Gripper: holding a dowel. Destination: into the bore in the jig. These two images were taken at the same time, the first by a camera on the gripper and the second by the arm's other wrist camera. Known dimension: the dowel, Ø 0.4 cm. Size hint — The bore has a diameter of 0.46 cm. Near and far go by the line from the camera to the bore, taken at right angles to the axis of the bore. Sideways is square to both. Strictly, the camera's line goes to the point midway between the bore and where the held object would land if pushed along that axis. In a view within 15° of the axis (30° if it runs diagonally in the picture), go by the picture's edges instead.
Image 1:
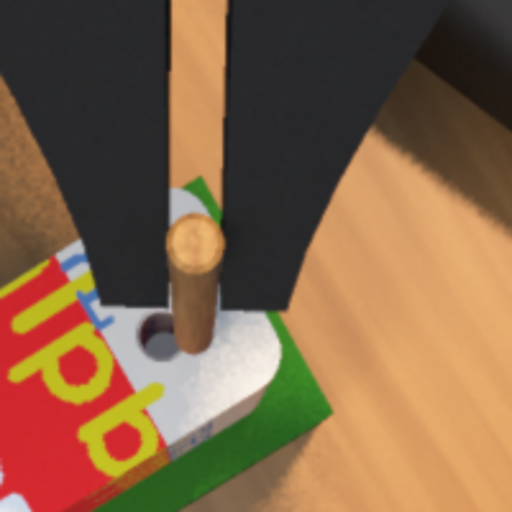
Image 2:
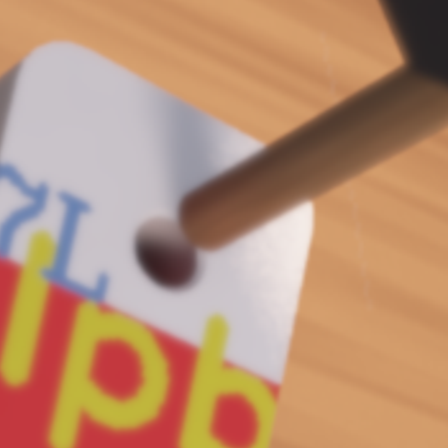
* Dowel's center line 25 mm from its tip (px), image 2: (421, 98)
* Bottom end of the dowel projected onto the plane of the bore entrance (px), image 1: (193, 335)
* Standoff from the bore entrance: 0 mm
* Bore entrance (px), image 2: (169, 250)
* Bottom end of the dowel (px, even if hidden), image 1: (193, 334)
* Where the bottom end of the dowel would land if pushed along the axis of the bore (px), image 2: (200, 223)
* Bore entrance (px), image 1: (162, 334)
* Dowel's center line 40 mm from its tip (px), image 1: (194, 266)
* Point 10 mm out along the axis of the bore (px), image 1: (160, 321)
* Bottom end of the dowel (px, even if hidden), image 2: (201, 222)
